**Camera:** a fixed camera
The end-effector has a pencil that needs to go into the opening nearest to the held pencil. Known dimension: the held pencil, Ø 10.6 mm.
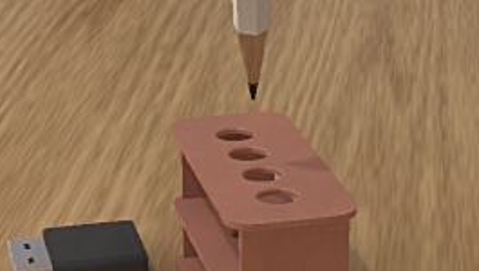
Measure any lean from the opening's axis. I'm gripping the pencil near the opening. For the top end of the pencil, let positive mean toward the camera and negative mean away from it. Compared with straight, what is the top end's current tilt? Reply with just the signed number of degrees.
17

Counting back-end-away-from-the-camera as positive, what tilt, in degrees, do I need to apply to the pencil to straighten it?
17 degrees

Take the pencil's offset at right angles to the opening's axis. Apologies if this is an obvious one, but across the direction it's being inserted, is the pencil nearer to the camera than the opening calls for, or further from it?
further

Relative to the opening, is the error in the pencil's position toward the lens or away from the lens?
Away from the lens

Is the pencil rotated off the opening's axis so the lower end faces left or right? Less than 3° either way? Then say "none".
none

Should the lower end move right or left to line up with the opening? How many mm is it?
3 mm right

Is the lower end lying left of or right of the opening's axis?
left
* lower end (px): (253, 99)
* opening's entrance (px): (262, 173)
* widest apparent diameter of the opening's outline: 40 px
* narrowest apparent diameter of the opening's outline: 14 px
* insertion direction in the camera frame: [0.04, 0.87, 0.49]
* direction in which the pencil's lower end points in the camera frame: [0.07, 0.69, 0.72]
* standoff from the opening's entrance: 21 mm
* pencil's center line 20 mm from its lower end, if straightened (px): (252, 27)
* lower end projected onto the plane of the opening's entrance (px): (253, 170)
